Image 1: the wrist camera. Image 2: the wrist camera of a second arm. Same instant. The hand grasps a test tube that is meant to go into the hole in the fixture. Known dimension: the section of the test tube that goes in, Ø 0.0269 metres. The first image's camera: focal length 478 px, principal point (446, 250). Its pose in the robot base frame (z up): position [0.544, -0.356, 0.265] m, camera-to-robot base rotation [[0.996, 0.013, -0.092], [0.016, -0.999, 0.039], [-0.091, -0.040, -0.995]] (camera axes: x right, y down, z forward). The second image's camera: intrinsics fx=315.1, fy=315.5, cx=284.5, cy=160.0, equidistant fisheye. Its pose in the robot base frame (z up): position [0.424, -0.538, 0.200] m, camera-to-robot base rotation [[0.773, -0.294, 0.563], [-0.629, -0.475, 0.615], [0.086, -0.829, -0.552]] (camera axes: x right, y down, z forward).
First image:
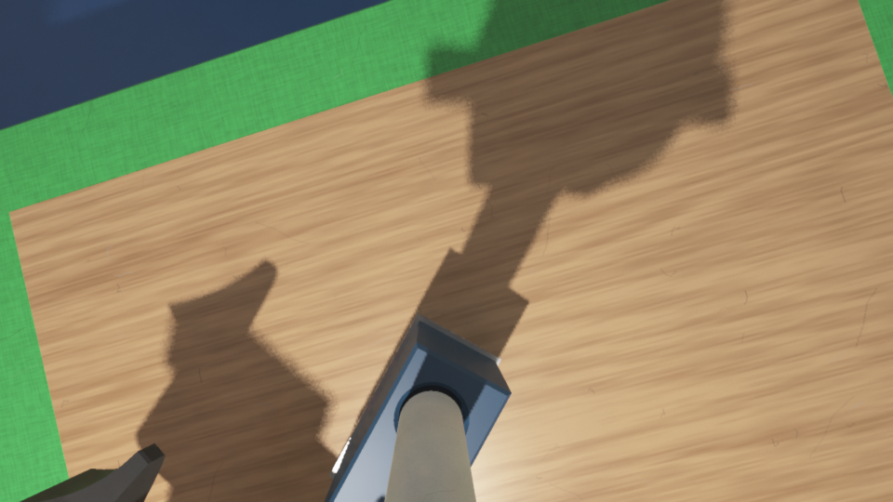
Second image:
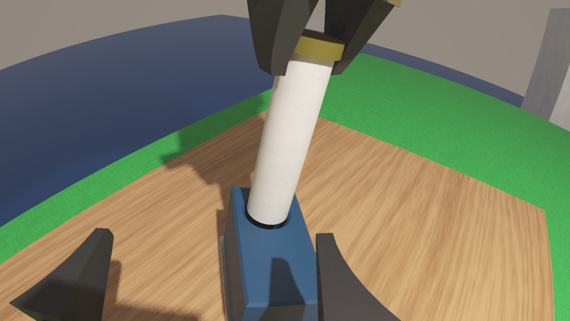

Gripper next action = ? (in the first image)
It's lined up and straight, so guide it straight in.
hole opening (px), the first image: (431, 419)
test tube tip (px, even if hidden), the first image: (430, 421)
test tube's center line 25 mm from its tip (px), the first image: (430, 447)
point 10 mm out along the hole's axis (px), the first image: (431, 428)
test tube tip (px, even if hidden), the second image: (267, 211)
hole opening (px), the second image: (266, 211)
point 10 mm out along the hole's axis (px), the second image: (269, 200)
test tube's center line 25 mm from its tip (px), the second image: (274, 180)
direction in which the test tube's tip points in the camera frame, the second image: [-0.22, 0.82, 0.52]
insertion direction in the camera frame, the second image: [-0.22, 0.83, 0.52]
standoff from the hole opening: 1.1 mm
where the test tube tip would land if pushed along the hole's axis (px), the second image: (266, 212)
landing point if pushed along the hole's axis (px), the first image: (430, 420)
